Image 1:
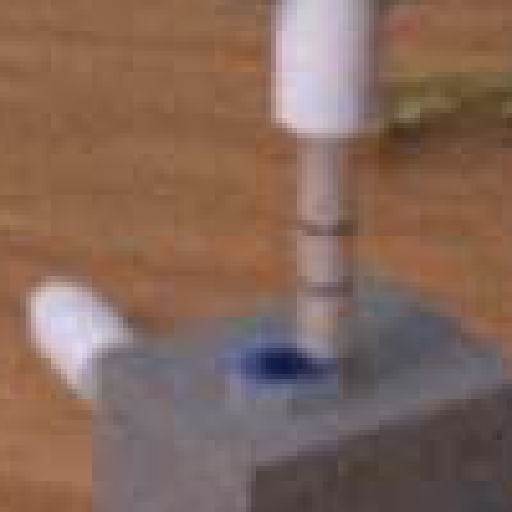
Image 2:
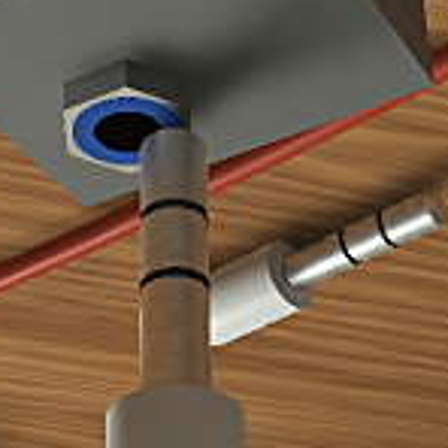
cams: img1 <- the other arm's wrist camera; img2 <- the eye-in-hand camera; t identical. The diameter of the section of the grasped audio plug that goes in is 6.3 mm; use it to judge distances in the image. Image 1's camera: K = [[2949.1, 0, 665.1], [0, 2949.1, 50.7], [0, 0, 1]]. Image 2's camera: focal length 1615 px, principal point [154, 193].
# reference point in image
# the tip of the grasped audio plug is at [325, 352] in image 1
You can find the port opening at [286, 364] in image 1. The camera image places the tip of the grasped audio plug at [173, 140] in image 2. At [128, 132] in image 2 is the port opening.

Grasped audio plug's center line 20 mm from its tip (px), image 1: [328, 195]
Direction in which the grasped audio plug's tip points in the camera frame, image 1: [-0.06, 0.93, 0.37]
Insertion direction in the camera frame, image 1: [-0.06, 0.93, 0.36]
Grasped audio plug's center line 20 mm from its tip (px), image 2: [175, 318]
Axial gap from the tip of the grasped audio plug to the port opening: 1.3 mm
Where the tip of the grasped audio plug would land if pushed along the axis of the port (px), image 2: [173, 129]
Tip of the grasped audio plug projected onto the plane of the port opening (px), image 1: [325, 363]

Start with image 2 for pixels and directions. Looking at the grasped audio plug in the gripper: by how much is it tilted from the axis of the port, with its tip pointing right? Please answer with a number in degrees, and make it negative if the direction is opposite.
0

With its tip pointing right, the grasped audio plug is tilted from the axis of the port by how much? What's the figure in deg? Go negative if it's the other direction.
0

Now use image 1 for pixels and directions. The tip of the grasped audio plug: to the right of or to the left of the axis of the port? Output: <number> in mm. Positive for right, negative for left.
4.4

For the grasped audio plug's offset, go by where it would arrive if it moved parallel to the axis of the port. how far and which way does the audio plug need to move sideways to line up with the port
4.4 mm left
